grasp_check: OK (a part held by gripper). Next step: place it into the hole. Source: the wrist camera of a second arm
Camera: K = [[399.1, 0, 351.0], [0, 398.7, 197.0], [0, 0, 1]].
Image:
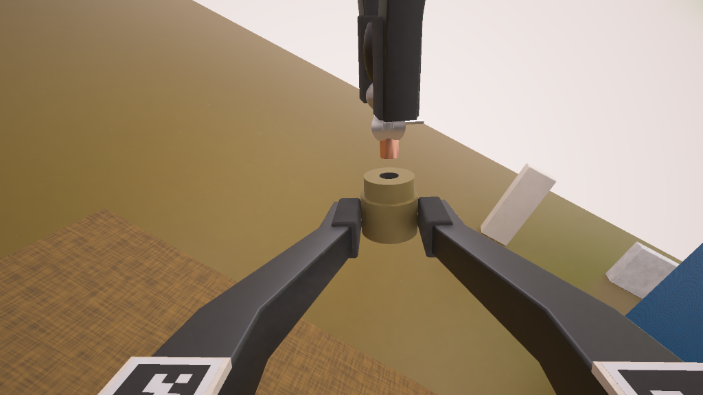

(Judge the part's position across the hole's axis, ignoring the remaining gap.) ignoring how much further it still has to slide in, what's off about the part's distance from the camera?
it's too close

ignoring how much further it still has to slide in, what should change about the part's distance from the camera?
make it farther
